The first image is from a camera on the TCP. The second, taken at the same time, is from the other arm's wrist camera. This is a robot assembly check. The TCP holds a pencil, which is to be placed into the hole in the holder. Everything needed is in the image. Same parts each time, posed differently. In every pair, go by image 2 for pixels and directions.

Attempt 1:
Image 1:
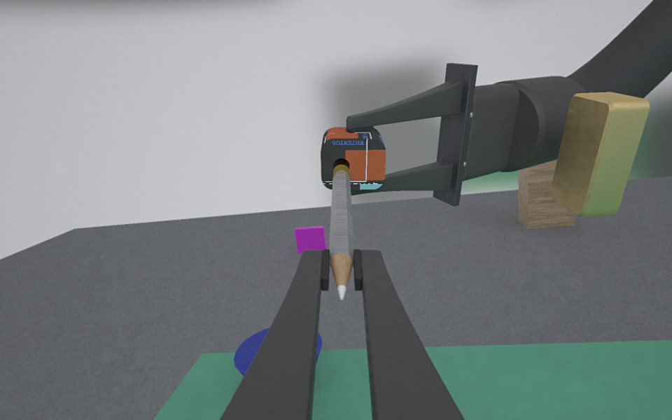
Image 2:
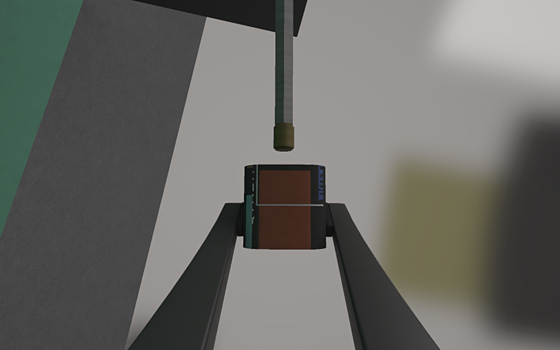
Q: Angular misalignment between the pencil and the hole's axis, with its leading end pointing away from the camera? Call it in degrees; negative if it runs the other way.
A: 0
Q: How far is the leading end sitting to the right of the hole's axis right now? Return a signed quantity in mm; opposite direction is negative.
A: 0.0
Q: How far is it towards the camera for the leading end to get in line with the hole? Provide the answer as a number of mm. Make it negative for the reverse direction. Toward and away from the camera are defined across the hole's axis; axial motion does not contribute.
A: 0.0

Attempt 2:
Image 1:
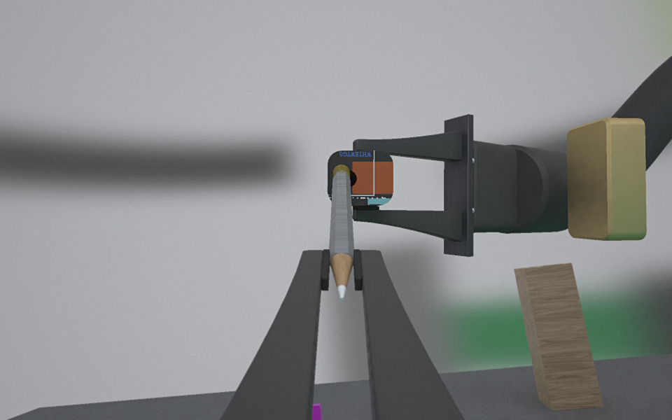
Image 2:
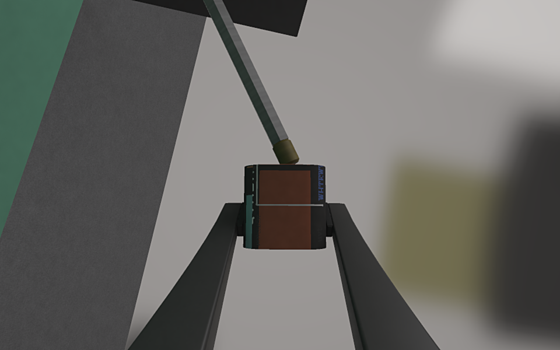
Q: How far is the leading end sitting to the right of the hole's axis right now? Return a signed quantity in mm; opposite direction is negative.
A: 3.3
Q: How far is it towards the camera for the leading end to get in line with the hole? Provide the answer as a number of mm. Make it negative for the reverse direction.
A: 3.9

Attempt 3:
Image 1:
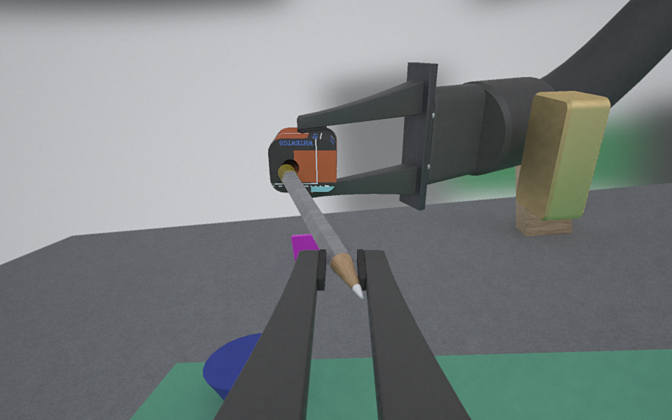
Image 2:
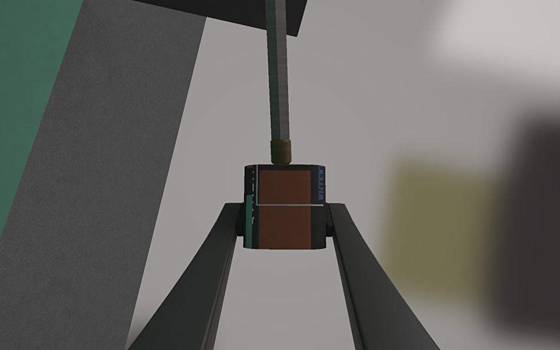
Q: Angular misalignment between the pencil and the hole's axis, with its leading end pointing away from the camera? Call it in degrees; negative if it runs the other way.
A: 19
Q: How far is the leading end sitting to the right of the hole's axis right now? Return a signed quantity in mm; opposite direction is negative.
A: -0.9
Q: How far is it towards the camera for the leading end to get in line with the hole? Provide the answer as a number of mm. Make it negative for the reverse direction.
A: 2.1

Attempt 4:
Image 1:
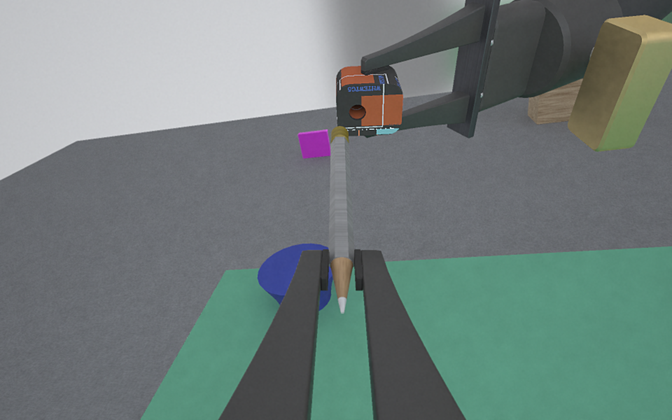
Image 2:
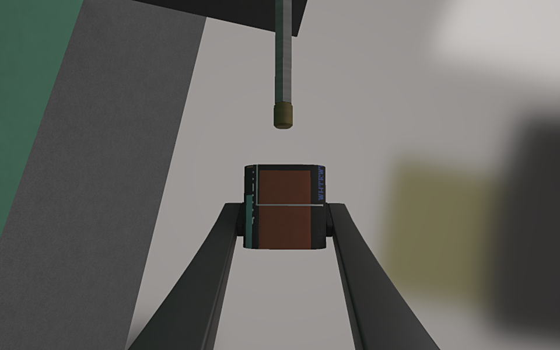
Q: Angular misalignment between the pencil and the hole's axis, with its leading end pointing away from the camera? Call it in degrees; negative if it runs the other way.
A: 0
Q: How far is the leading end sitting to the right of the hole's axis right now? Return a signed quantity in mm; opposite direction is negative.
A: -0.3
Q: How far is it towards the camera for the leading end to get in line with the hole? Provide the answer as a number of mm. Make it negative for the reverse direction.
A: 10.0

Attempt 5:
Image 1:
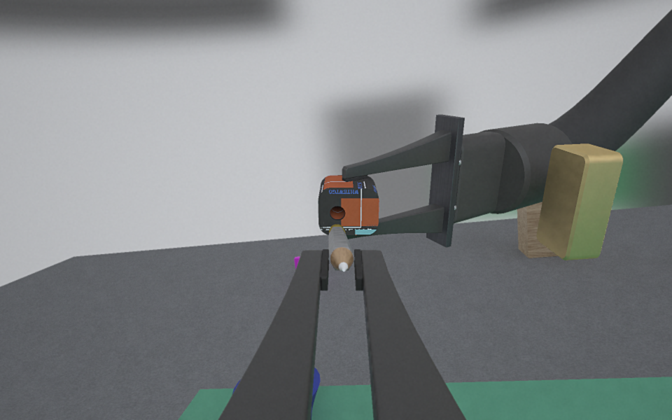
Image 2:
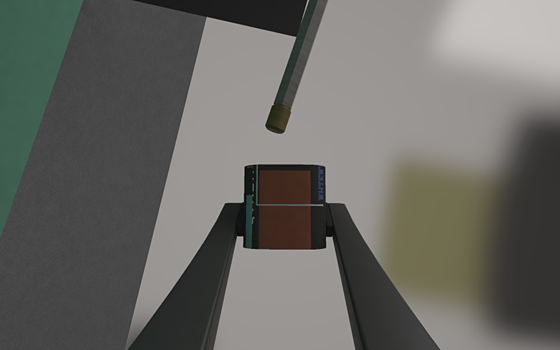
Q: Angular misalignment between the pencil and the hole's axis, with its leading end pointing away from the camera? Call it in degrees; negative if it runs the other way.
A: 2
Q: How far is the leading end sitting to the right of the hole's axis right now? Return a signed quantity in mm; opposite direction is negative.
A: -4.2
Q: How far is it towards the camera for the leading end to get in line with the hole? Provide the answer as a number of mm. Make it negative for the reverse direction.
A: 0.3

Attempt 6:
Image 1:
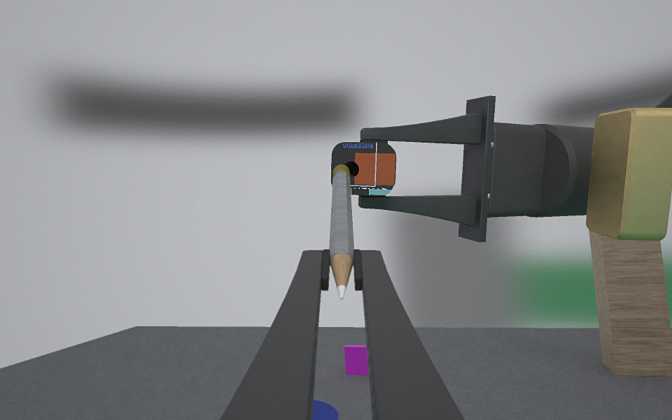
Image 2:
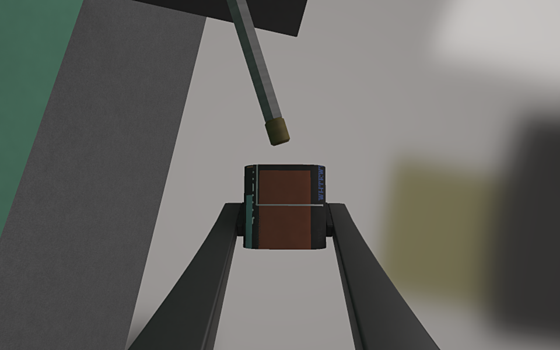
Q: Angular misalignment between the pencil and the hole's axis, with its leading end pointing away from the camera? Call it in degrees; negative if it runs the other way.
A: 10
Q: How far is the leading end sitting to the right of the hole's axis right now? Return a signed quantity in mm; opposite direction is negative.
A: -1.1
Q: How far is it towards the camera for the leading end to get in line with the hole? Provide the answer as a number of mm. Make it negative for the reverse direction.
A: 3.3
